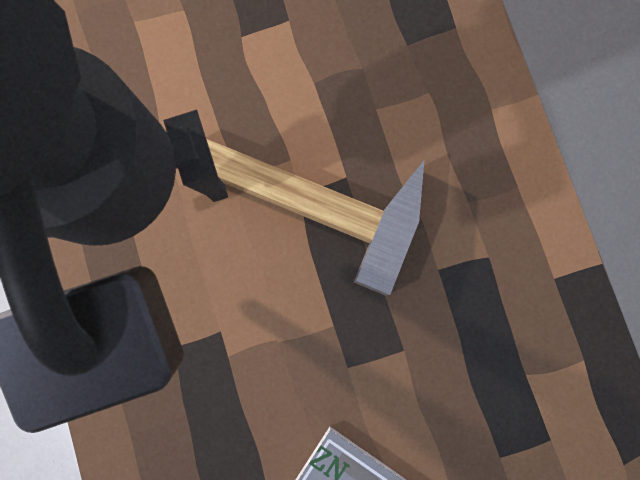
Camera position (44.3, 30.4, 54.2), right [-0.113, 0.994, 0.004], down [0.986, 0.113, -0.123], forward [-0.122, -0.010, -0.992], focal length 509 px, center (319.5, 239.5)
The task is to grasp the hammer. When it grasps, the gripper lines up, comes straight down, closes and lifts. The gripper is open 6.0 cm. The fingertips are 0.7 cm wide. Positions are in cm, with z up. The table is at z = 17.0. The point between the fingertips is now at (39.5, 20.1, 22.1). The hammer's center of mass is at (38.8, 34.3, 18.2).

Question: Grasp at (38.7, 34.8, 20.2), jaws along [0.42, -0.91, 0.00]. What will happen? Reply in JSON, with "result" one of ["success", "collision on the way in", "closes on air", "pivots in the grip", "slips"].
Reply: {"result": "closes on air"}
